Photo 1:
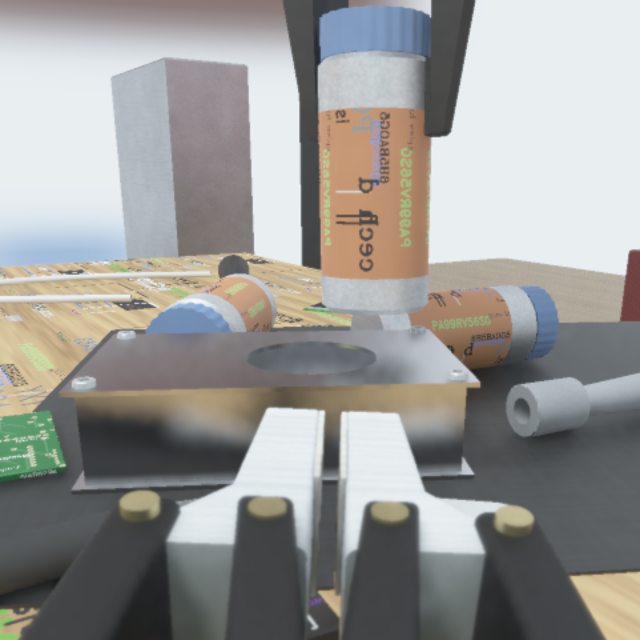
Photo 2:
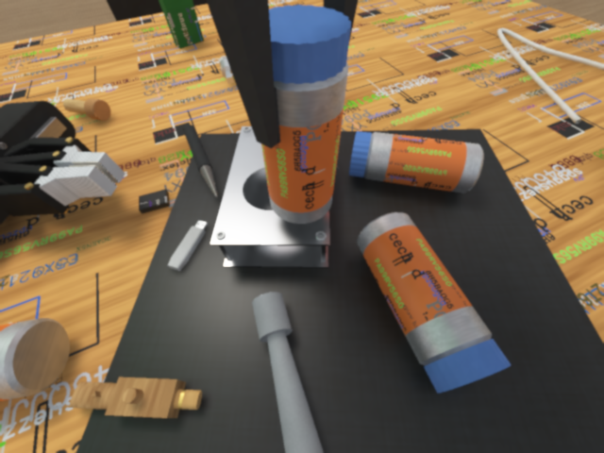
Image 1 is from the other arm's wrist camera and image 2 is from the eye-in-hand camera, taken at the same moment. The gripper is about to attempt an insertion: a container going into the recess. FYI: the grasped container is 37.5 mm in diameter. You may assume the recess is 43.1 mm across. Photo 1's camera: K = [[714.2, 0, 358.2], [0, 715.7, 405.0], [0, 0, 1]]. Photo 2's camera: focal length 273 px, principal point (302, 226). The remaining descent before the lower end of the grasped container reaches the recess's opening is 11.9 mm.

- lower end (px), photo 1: (374, 307)
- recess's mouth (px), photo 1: (311, 356)
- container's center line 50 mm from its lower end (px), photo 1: (375, 159)
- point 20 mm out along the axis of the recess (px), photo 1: (311, 295)
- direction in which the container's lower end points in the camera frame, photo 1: [0.00, 0.96, 0.28]
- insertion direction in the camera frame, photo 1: [-0.01, 0.95, 0.31]
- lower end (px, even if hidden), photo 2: (301, 201)
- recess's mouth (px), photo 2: (272, 186)
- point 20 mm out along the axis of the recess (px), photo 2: (269, 165)
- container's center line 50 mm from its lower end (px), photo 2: (300, 130)
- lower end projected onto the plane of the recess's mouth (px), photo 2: (301, 213)
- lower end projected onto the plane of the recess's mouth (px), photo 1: (374, 340)
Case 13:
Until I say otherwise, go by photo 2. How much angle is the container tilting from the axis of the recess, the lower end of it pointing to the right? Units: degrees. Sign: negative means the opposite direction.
-2
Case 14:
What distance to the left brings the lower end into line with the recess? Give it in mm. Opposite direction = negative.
17.0
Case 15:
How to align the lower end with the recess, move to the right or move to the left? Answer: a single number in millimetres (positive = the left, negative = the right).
17.0
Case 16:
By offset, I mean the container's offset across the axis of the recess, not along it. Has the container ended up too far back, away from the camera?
No
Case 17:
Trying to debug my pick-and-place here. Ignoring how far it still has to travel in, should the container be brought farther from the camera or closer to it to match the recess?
Farther
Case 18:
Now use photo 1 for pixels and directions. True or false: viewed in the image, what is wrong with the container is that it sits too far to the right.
True
